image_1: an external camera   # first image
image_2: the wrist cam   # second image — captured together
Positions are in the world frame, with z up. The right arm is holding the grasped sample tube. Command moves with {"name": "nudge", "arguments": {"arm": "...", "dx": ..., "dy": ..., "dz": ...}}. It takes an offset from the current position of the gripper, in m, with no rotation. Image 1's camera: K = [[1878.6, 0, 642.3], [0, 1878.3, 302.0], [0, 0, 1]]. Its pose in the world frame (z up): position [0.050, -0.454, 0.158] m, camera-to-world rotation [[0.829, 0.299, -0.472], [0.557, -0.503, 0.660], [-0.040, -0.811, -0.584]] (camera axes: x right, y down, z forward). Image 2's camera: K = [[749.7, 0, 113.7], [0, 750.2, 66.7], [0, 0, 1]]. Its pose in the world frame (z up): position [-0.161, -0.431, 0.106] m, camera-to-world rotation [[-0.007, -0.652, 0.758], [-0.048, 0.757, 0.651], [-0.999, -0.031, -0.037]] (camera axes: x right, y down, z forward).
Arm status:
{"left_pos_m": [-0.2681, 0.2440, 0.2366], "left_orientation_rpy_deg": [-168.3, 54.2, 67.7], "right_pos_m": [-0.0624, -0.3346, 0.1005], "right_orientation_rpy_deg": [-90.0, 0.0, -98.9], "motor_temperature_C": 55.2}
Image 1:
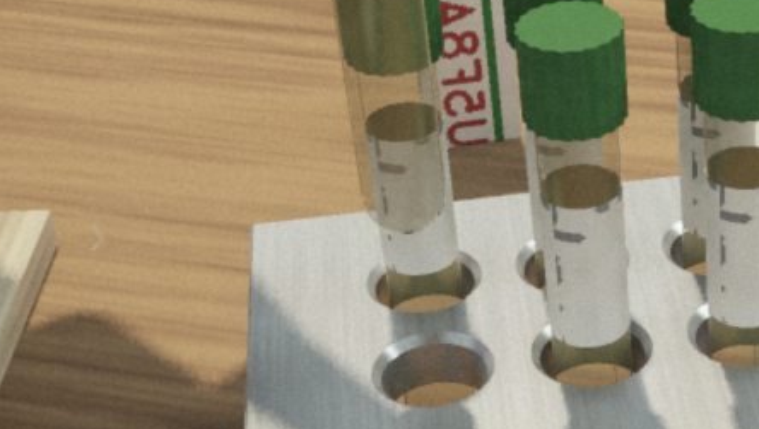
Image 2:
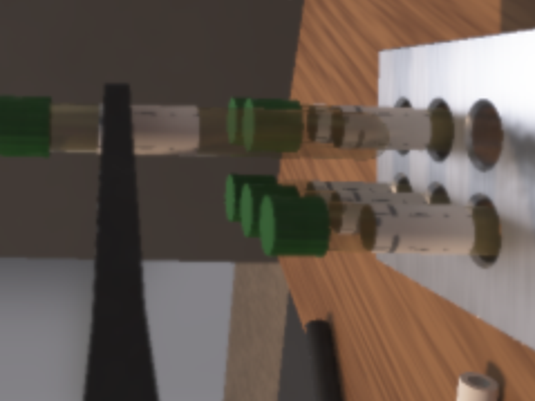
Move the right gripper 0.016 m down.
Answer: {"name": "nudge", "arguments": {"arm": "right", "dx": 0.0000, "dy": 0.0000, "dz": -0.0160}}
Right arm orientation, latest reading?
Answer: [-90.0, 0.0, -98.9]
